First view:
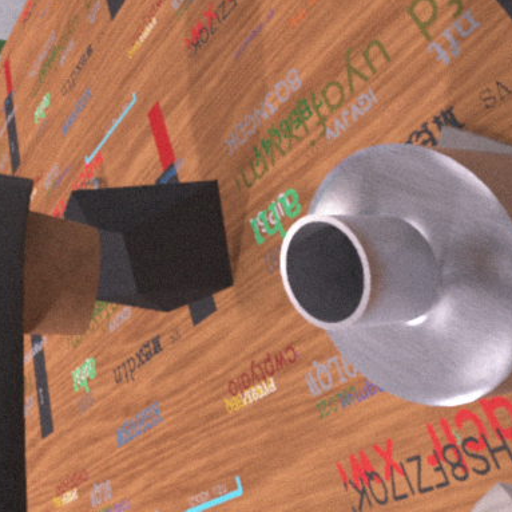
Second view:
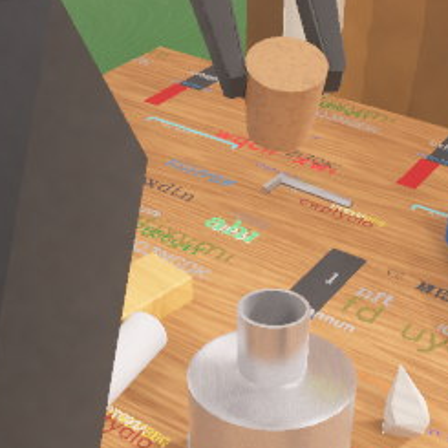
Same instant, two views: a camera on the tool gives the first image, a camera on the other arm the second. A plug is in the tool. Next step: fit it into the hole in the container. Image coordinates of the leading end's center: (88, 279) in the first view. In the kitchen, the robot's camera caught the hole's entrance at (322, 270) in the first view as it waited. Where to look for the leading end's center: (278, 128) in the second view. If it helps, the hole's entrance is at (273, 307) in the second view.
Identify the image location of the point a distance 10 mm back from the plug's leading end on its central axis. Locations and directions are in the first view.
(38, 272)

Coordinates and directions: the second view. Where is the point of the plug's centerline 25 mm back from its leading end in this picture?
(286, 63)

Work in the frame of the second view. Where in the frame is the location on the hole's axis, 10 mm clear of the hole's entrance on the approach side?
(274, 283)

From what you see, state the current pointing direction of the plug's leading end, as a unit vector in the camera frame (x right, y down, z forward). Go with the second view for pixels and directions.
[-0.06, 0.54, 0.84]

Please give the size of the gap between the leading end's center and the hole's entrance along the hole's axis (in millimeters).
67 mm

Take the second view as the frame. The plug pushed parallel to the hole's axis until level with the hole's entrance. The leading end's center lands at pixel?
(273, 308)

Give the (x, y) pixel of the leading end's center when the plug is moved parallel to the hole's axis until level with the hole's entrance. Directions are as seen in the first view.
(321, 269)

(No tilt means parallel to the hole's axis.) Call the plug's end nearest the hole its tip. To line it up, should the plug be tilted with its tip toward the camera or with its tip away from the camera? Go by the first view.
Tilt it 21° with its tip away from the camera.

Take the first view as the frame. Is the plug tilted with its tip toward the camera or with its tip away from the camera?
It's tilted 21° with its tip toward the camera.

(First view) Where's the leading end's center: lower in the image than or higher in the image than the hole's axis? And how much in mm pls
0 mm

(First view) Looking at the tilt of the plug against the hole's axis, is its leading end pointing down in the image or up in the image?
Down

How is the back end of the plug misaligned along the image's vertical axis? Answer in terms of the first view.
Tilted up
